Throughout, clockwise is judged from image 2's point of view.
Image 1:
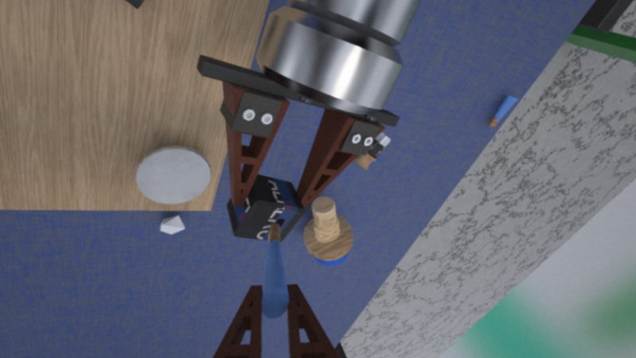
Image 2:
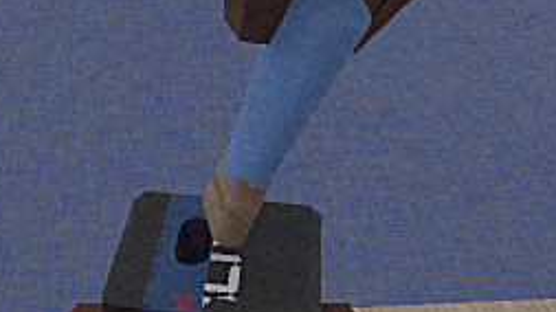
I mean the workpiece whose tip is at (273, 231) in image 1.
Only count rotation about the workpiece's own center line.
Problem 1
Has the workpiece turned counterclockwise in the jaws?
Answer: No

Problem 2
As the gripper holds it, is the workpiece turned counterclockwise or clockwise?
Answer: Clockwise
